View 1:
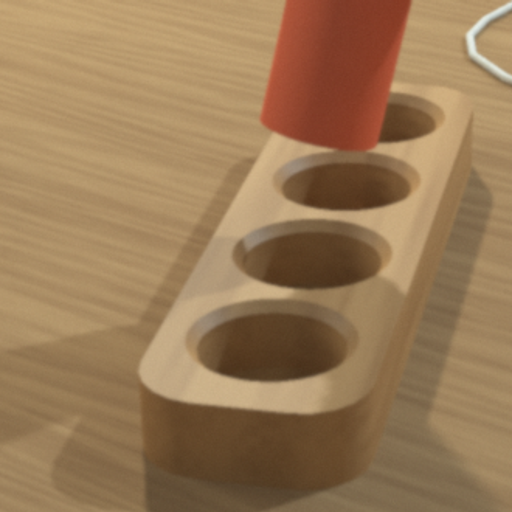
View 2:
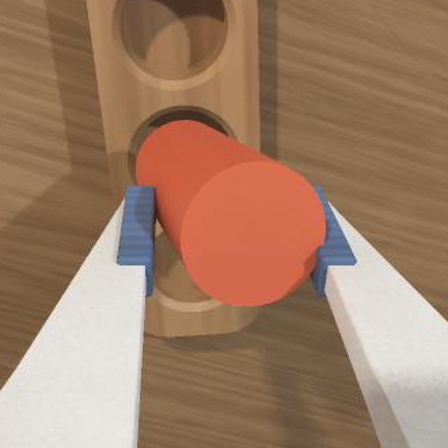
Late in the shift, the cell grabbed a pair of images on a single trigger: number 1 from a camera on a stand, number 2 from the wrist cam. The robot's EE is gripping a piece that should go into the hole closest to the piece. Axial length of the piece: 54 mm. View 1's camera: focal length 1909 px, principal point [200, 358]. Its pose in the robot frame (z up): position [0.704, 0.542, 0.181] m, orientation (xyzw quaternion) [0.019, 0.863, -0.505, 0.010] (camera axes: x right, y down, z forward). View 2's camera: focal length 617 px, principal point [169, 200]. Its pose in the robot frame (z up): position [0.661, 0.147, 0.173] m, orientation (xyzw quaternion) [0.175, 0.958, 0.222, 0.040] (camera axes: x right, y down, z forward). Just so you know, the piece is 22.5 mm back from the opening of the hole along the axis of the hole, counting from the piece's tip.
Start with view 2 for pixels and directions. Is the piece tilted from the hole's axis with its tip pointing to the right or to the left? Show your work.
Tip at [183, 168]
50 mm back along its center line: [246, 228]
If it were straight, that would be at [190, 289]
The difference has a component of 58.5 px to the right
At about 6.2 px/mm, that's 58.5 / 6.2 = 9.4 mm
Its tail end leans asin(9.4 / 50) = 11° that way, so its tip points to the left
Answer: left
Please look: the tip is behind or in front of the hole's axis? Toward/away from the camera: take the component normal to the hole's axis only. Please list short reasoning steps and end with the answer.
View 2: tip at [183, 168], hole at [184, 160]
View 1: tip at [318, 131], hole at [311, 252]
Let g be the gap along the axis, d the offset away from view 2's camera, and s the offset to the right in view 2
s ≈ -0.2 mm
In view 2 it looks 2.0 mm out along the axis: 0.38 g + 0.92 d = 2.0
In view 1 it looks 23.3 mm out along the axis: 0.9 g - 0.43 d - 0.1 s = 23.3
Solving: g = 22.5 mm, d = -7.1 mm
Answer: in front
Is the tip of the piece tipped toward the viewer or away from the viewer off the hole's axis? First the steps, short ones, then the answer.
Tip at [183, 168]
50 mm back along its center line: [246, 228]
If it were straight, that would be at [190, 289]
The difference has a component of 52.0 px toward the viewer
At about 5.31 px/mm, that's 52.0 / 5.31 = 9.8 mm
Its tail end leans asin(9.8 / 50) = 11° that way, so its tip points away from the viewer
Answer: away
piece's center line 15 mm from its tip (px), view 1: [336, 56]
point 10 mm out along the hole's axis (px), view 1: [311, 206]
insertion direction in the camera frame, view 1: [0.04, 0.87, 0.49]
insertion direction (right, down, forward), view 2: [0.00, -0.44, 0.90]
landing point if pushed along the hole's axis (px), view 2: [182, 135]
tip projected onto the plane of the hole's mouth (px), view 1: [318, 237]
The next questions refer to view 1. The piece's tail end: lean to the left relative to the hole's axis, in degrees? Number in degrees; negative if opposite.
-13
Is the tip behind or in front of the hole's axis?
behind
